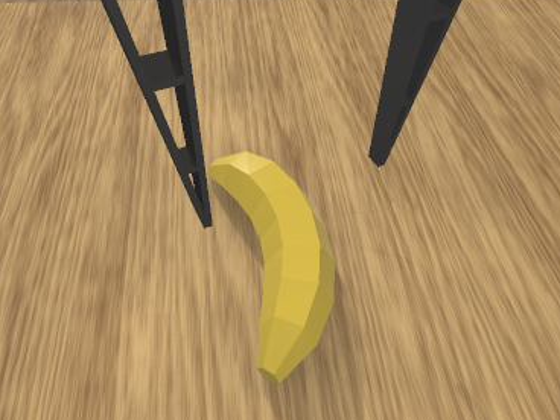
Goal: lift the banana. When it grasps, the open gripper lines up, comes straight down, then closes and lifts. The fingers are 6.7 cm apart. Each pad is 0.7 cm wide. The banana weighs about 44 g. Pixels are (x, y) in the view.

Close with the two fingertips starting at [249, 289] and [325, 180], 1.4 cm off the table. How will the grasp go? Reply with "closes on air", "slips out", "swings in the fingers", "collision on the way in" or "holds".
slips out
